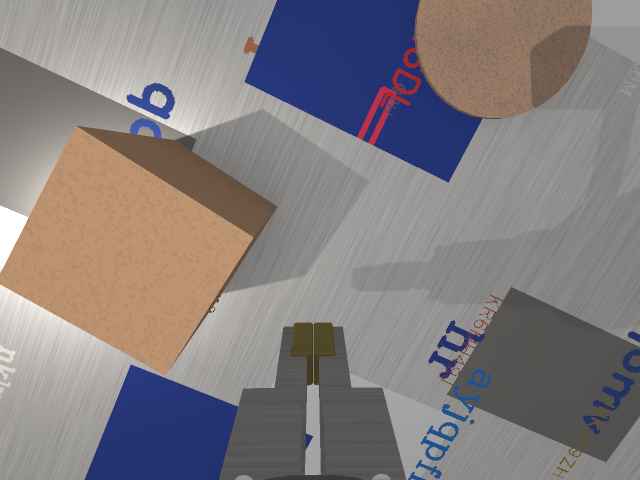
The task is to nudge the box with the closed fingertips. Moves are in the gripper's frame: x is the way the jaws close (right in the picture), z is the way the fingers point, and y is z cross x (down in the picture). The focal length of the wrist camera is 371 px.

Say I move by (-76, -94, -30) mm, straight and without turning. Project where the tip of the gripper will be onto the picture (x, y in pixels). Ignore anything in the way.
(81, 137)

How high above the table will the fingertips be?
104 mm

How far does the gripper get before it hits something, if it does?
About 37 mm

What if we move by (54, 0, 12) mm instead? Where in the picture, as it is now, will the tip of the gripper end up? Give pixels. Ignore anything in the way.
(416, 323)

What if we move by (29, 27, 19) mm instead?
(364, 359)

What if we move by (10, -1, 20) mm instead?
(331, 314)

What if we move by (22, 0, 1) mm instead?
(358, 335)
